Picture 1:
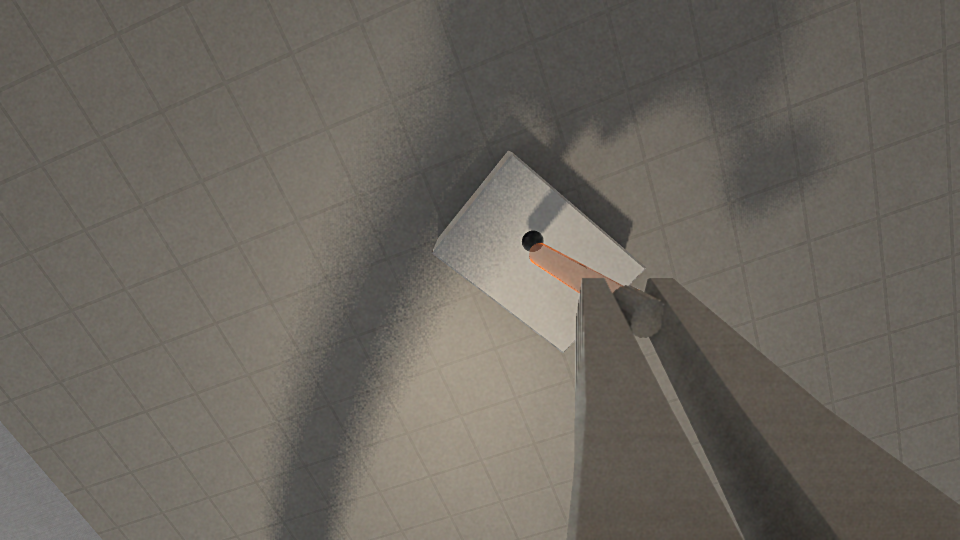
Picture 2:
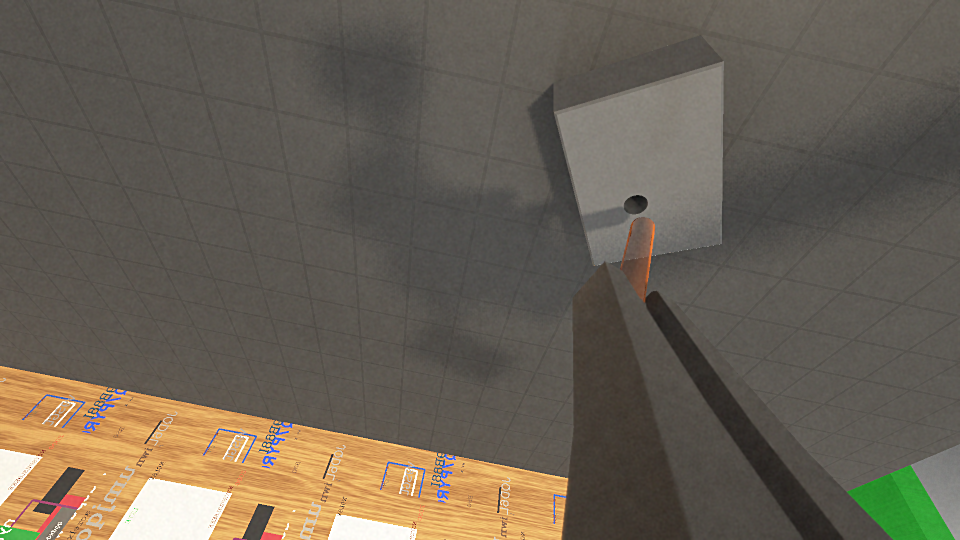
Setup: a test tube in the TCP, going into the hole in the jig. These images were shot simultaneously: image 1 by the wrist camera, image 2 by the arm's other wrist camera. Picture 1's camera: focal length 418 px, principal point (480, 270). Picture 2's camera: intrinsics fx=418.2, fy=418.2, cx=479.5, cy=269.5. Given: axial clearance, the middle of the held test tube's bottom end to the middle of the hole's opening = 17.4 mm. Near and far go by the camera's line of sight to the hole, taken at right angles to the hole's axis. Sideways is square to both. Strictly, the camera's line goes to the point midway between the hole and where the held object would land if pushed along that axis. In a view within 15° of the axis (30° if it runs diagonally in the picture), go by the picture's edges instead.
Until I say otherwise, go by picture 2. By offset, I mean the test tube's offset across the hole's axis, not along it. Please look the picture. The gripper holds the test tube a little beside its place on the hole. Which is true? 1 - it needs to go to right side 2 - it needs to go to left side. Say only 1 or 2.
2

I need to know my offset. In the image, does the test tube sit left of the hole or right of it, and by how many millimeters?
Right of it, 0.7 mm

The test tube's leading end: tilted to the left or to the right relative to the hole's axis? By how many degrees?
9.9° right

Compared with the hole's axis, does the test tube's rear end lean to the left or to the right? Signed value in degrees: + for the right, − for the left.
-9.9

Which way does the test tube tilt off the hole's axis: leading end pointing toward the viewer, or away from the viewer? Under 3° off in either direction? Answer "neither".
away

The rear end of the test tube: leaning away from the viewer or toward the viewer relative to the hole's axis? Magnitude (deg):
15.4° toward
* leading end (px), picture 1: (538, 253)
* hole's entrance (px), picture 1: (532, 241)
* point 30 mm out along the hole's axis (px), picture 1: (541, 258)
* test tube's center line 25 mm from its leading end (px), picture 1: (566, 270)
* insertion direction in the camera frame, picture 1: [0.00, -0.30, 0.95]
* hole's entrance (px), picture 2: (635, 204)
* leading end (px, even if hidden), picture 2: (642, 226)
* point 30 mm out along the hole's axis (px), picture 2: (646, 247)
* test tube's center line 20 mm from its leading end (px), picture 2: (638, 249)
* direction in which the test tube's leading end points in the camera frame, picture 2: [0.38, -0.51, 0.77]
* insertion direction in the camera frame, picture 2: [0.13, -0.69, 0.72]
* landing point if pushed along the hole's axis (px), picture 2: (636, 203)
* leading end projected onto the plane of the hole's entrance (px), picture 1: (533, 243)
